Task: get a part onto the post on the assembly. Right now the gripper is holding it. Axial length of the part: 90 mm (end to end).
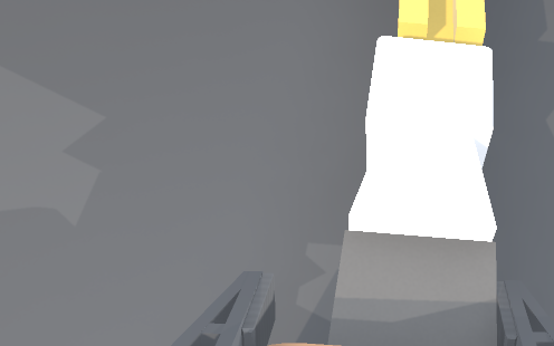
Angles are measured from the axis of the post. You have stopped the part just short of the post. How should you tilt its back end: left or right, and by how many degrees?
Right, 2.4°

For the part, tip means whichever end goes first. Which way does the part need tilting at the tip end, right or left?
Left

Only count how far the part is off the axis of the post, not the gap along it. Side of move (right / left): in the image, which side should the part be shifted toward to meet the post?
Right

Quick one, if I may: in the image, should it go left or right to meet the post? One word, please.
right

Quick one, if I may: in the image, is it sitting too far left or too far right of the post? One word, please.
left
